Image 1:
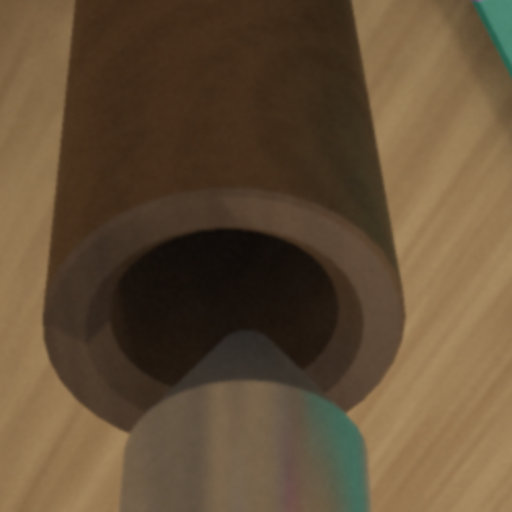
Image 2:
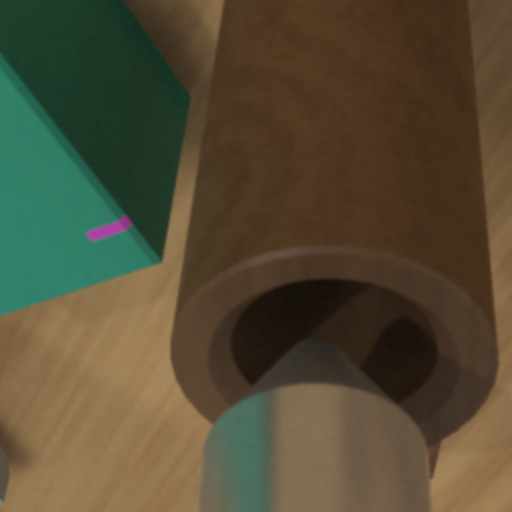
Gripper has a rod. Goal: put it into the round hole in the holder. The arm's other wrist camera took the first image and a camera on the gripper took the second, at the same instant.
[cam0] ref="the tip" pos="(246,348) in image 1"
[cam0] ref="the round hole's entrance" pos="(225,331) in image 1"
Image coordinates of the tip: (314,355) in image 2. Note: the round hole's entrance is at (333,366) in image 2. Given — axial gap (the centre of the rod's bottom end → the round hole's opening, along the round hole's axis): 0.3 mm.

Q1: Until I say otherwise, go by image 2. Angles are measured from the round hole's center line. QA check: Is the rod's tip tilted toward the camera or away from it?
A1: The tip is tilted 2° away from the camera.

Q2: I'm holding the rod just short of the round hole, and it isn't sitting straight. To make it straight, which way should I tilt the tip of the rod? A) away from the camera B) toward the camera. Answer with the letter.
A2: B

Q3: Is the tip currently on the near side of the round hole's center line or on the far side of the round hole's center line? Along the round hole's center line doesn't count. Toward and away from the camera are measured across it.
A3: Near side

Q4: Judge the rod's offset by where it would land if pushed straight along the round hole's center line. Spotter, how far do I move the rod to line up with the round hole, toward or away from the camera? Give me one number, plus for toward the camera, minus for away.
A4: -1.5 mm

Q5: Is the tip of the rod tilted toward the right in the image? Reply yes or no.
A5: no

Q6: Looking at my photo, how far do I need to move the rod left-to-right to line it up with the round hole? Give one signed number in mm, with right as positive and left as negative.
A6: +1.5 mm

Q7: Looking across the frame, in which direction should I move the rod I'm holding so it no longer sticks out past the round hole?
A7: To the right.
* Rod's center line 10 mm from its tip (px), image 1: (245,466)
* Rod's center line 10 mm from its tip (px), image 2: (314,463)
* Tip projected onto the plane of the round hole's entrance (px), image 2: (314,352)
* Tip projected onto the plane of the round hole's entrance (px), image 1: (246,346)
